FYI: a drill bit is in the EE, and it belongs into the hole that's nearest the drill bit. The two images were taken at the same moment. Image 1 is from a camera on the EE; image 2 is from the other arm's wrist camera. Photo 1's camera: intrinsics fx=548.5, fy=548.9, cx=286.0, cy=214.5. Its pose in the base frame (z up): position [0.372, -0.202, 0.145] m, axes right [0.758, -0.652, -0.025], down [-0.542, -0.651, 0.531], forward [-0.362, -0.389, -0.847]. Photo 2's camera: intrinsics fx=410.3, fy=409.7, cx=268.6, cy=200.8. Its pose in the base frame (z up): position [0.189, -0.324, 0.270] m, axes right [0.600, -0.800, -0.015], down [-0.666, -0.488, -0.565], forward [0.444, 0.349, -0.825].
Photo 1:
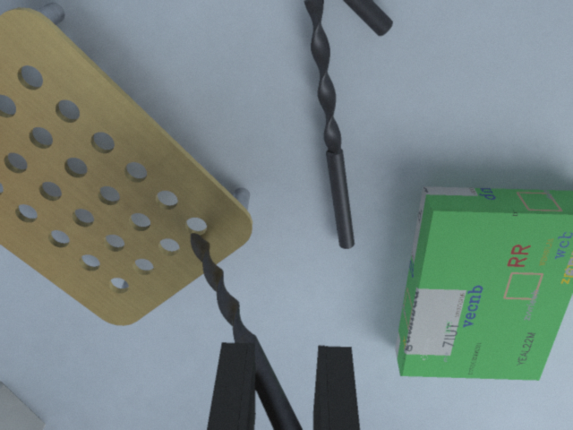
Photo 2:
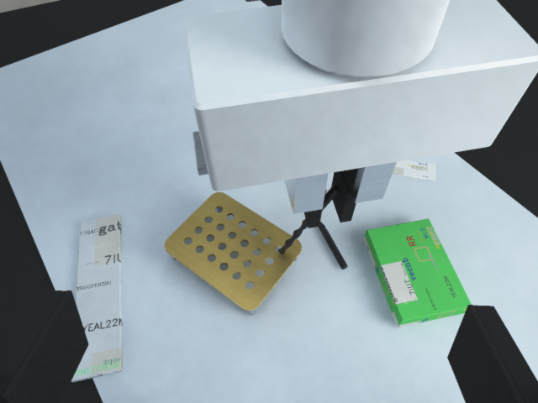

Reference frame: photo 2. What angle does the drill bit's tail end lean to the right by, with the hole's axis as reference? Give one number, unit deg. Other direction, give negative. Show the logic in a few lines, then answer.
Leading end at [280, 251]
50 mm back along its center line: [315, 212]
If it were straight, that would be at [281, 212]
The difference has a component of 34.6 px to the right
At about 1.71 px/mm, that's 34.6 / 1.71 = 20.2 mm
Its tail end leans asin(20.2 / 50) = 24° that way, so its leading end points to the left
Final answer: 24

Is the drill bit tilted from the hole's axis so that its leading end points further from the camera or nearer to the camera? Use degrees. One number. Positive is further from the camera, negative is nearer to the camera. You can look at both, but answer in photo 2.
-4

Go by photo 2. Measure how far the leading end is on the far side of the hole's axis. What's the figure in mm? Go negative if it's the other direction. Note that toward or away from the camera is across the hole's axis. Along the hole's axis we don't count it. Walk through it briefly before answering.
Photo 2: leading end at [280, 251], hole at [279, 248]
Photo 1: leading end at [197, 237], hole at [195, 226]
Let g be the gap along the axis, d the offset away from photo 2's camera, and s the offset to the right in photo 2
s ≈ 0.9 mm
In photo 2 it looks -2.2 mm out along the axis: 0.47 g + 0.88 d = -2.2
In photo 1 it looks 2.9 mm out along the axis: 0.57 g - 0.82 d - 0.07 s = 2.9
Solving: g = 0.9 mm, d = -3.0 mm
Final answer: -3.0
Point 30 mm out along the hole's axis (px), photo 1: [174, 298]
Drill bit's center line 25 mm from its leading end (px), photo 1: [224, 294]
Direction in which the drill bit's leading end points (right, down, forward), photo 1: [-0.39, -0.52, 0.76]
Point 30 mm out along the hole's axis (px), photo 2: [279, 226]
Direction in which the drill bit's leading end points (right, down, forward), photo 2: [-0.39, 0.56, 0.73]
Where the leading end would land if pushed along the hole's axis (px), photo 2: [280, 252]
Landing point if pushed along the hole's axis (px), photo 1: [197, 235]
